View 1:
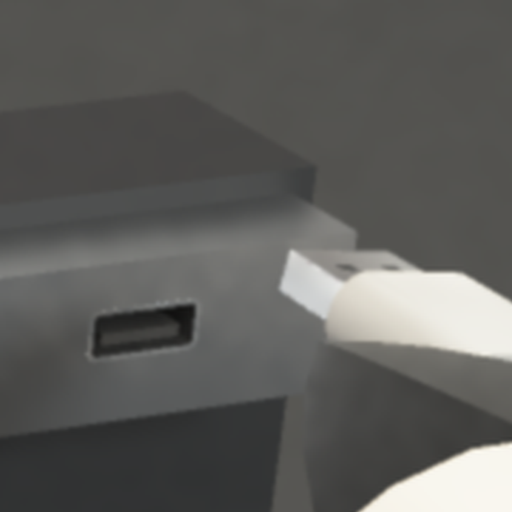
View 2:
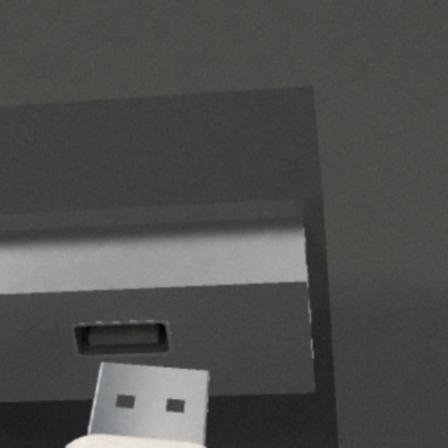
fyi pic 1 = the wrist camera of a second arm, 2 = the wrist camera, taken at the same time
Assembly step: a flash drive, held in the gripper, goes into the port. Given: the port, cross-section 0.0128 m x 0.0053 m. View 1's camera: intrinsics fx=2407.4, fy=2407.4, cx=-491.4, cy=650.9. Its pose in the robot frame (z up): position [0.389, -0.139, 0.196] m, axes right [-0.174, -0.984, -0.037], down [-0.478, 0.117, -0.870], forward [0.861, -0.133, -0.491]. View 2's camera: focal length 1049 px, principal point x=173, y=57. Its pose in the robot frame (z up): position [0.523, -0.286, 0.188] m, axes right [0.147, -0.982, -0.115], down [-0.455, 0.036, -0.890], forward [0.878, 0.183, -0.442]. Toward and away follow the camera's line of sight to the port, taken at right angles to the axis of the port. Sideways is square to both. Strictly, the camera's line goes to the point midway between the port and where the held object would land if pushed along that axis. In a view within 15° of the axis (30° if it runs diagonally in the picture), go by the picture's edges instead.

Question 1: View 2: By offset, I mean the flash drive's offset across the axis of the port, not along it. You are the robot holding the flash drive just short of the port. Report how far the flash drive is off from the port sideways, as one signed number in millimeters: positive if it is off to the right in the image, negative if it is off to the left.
+4.8 mm

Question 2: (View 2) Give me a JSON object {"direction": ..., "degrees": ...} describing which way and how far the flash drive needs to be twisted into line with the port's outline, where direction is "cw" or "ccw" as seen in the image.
{"direction": "ccw", "degrees": 9}

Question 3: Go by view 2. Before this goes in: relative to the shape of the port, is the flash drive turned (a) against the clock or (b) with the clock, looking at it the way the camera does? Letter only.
b

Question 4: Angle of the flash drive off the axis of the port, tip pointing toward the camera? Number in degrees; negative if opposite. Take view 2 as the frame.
0

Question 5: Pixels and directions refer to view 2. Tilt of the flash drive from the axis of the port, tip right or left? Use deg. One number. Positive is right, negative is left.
0

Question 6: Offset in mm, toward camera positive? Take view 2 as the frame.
15.8 mm
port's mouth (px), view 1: x=143, y=330
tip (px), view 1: x=334, y=270
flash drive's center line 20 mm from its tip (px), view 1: x=444, y=340
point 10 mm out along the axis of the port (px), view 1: x=186, y=362
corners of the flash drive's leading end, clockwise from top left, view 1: x=289, y=248, x=390, y=251, x=378, y=292, x=278, y=290
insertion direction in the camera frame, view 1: [-0.24, -0.47, 0.85]
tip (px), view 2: x=154, y=380
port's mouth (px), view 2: x=121, y=339
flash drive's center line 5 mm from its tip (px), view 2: x=150, y=414
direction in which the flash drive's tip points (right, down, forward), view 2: [0.08, -0.45, 0.89]
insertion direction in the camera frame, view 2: [0.08, -0.45, 0.89]
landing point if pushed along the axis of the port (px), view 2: x=171, y=252
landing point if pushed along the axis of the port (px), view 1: x=225, y=202
